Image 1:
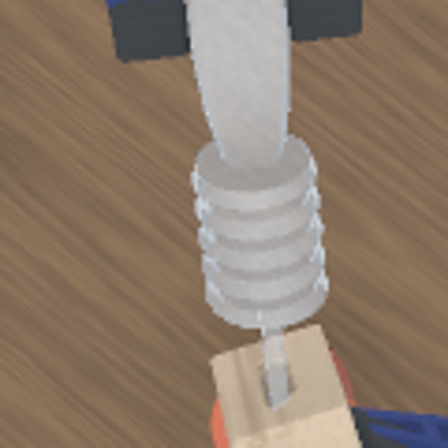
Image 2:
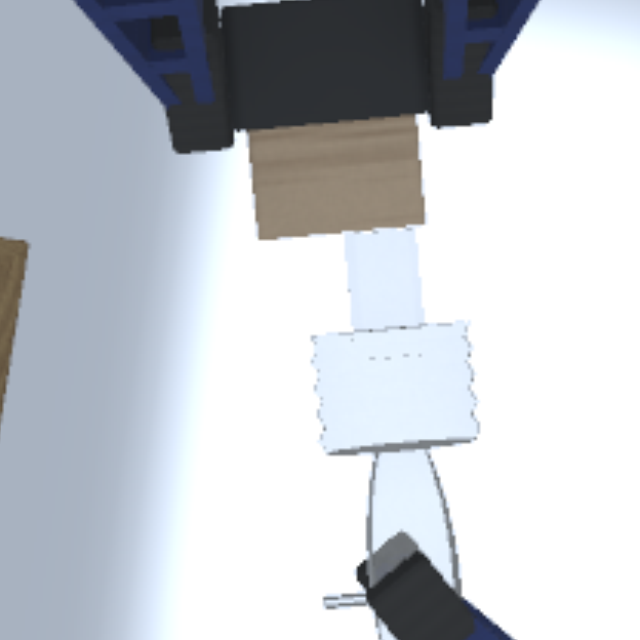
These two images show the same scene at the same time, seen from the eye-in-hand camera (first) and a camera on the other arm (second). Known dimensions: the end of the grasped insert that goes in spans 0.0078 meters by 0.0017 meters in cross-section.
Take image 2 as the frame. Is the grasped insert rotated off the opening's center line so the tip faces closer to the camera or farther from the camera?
Farther
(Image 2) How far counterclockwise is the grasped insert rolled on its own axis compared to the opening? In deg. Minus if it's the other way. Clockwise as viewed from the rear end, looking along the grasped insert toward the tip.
-3
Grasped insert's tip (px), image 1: (278, 390)
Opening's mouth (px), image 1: (275, 379)
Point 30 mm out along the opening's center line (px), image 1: (181, 91)
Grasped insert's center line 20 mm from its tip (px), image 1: (255, 188)
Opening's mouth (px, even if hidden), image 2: (340, 225)
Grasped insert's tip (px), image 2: (380, 231)
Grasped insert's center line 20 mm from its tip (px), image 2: (398, 419)
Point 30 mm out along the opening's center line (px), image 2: (366, 498)
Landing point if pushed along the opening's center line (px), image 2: (379, 222)
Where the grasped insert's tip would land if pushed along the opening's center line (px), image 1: (281, 399)
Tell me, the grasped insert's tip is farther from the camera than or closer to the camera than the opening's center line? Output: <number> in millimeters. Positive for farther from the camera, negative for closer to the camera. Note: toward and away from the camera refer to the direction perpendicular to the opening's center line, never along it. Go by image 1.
-4.1
